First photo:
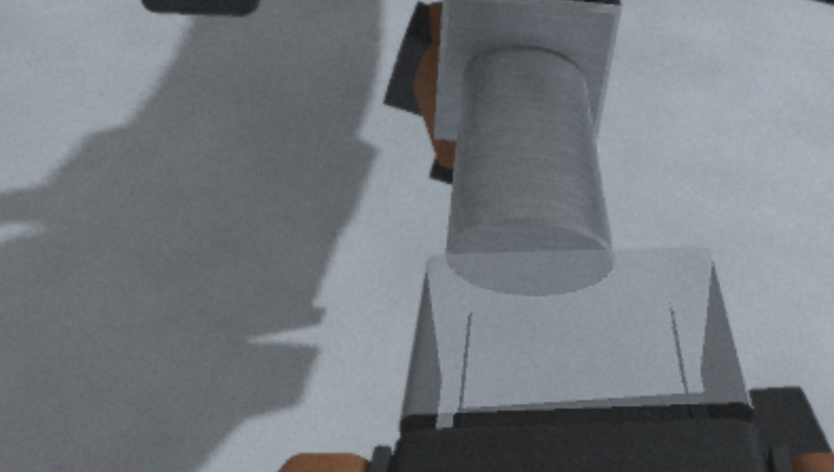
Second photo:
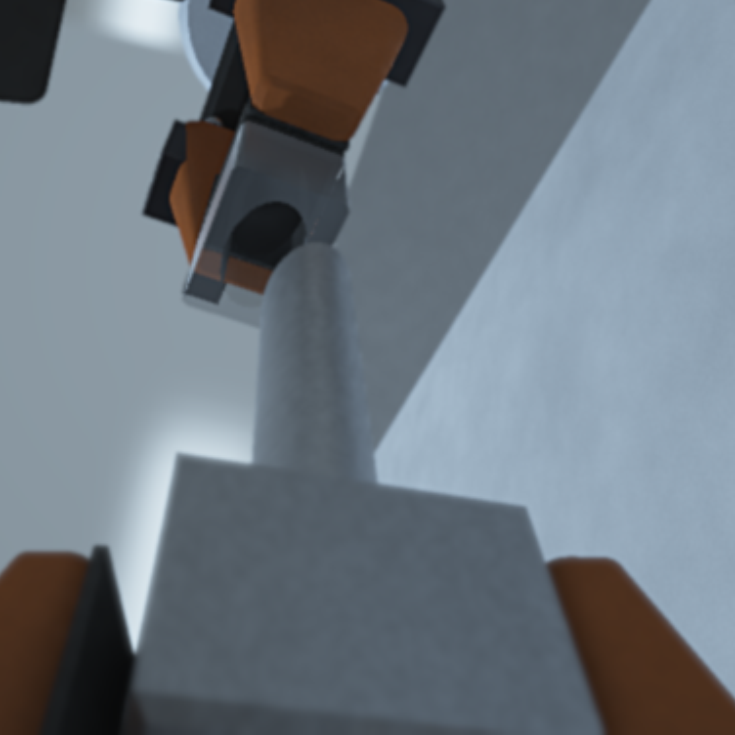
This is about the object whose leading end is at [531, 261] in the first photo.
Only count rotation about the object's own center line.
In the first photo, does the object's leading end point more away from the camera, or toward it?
Toward
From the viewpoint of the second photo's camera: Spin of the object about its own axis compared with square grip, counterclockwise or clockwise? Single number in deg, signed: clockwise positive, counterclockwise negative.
13.6
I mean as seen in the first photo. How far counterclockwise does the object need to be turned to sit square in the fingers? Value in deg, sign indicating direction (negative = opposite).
-13.6
